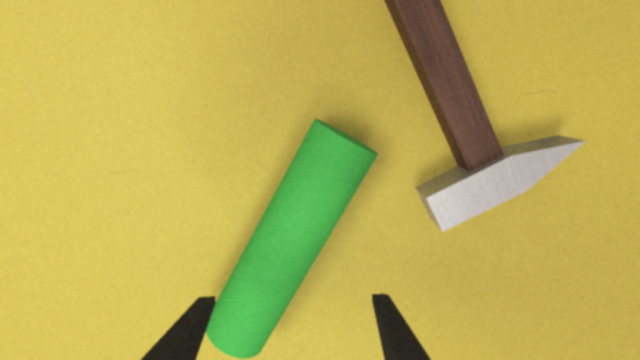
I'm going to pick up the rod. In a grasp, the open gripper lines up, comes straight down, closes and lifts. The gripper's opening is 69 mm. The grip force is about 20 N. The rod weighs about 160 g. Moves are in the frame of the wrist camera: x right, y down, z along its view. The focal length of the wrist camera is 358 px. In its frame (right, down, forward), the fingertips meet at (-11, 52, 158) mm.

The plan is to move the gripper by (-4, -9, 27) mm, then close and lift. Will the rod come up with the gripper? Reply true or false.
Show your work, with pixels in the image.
Open fingertips: (222, 263) and (356, 262)
Their height above the table: 46 mm
Way in: clear.
Between the pads: nothing. They close 7 mm short of it.
Answer: false

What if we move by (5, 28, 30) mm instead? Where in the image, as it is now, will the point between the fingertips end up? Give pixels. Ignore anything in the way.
(307, 332)

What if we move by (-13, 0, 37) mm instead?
(274, 276)
